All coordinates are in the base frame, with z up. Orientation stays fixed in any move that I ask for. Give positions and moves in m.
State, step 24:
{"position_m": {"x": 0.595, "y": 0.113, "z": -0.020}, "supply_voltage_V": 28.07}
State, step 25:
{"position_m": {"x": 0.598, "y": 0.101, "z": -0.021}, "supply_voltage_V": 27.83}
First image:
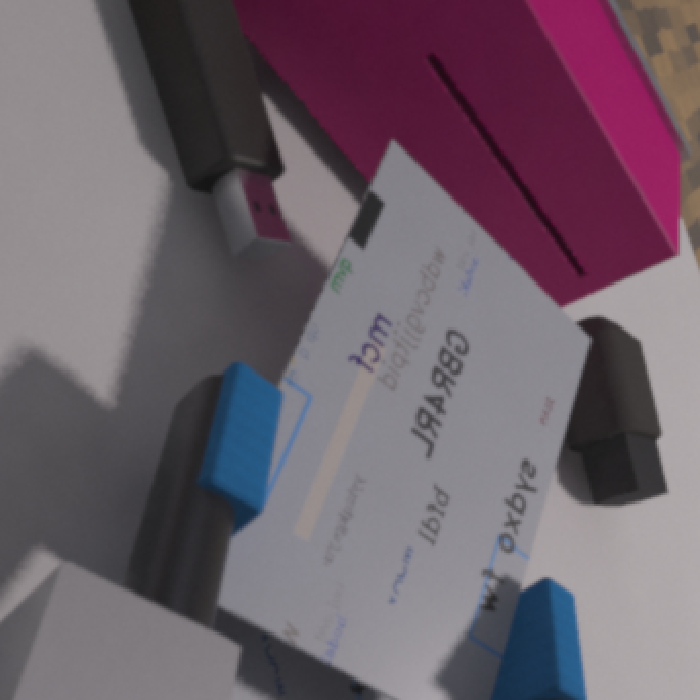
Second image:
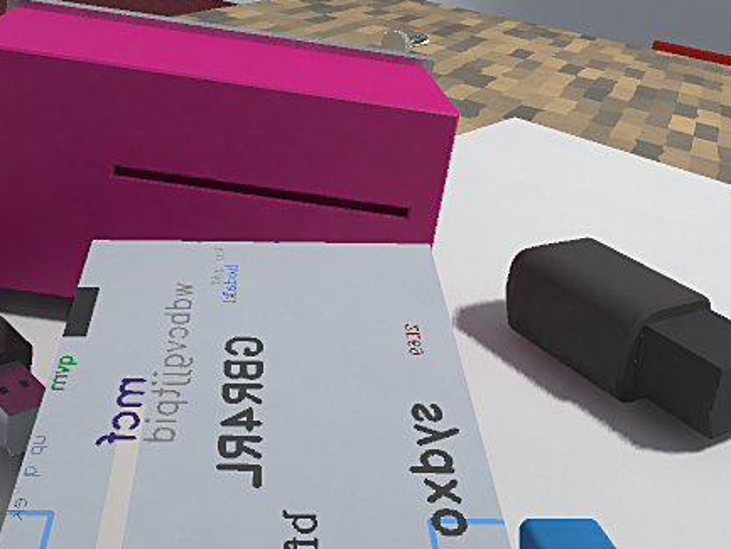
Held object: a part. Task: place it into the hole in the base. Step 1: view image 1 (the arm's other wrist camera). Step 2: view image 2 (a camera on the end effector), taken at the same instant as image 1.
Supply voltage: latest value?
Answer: 27.83 V
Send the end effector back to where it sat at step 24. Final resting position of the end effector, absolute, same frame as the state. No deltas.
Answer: {"x": 0.595, "y": 0.113, "z": -0.020}
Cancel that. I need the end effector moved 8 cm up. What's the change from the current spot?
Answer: {"x": 0.000, "y": 0.000, "z": 0.080}
